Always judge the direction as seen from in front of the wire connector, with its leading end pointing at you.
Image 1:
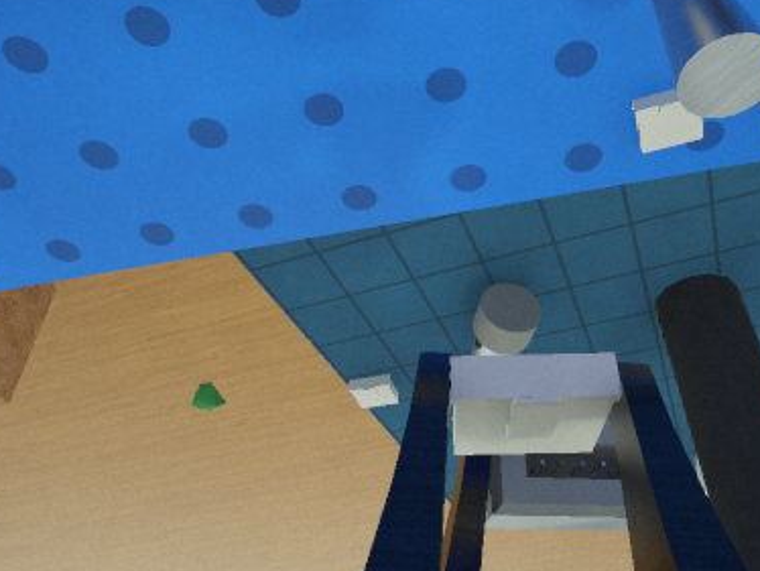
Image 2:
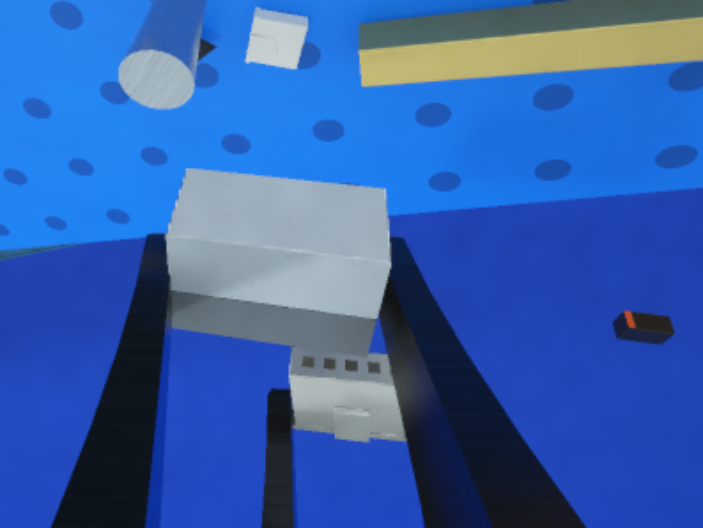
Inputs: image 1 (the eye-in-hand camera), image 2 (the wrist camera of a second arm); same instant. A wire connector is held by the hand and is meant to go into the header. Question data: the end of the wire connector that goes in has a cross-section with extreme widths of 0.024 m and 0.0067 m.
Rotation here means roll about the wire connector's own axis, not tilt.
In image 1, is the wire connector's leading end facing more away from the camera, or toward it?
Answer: Away

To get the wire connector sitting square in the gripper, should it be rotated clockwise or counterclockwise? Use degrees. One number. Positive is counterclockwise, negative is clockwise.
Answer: 5

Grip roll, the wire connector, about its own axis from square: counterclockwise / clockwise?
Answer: Clockwise
